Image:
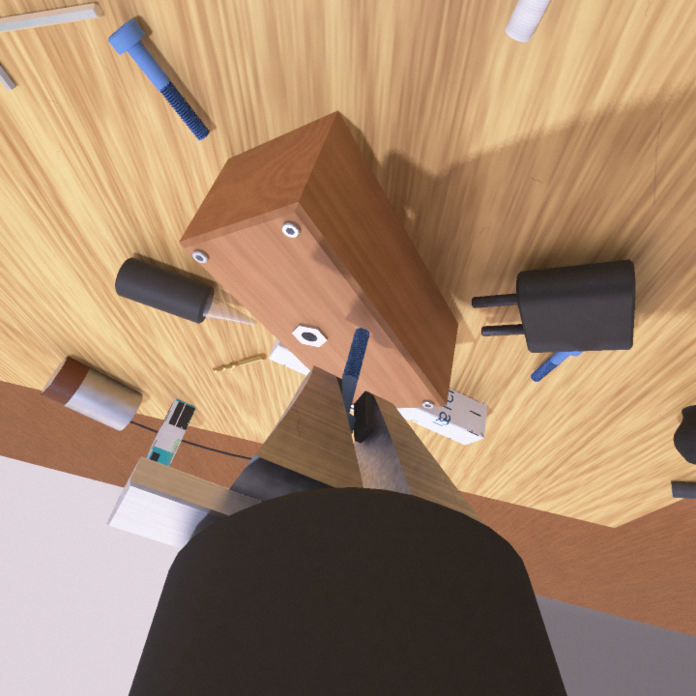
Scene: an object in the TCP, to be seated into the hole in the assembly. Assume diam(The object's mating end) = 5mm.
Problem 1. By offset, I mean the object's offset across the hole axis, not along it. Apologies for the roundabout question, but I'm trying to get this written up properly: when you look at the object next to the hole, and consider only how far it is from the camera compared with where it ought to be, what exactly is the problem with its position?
It's too close to the camera
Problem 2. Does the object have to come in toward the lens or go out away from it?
out
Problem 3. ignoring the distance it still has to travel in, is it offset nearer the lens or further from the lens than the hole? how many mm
nearer the lens, 17.1 mm
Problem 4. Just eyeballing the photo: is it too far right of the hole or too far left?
It's too far right.
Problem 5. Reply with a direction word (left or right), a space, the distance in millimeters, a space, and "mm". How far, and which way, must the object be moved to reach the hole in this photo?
left 16.5 mm
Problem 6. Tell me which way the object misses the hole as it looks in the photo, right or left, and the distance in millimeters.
Right, 16.5 millimeters
